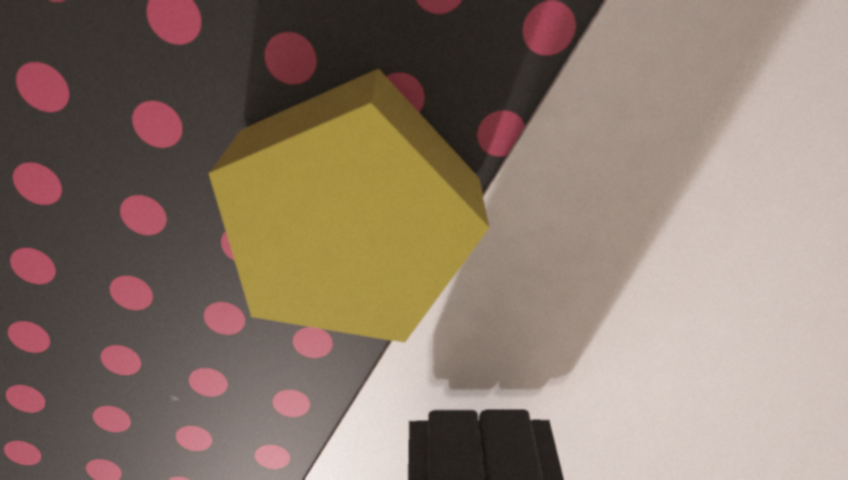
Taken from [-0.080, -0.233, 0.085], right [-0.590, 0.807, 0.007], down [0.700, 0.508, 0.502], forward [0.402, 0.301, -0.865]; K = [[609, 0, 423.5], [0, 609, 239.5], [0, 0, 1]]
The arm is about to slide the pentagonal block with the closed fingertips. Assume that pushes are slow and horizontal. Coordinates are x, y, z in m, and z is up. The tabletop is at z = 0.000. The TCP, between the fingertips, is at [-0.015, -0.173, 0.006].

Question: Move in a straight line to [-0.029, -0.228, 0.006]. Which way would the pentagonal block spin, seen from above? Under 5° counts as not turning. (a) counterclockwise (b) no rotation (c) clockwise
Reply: c
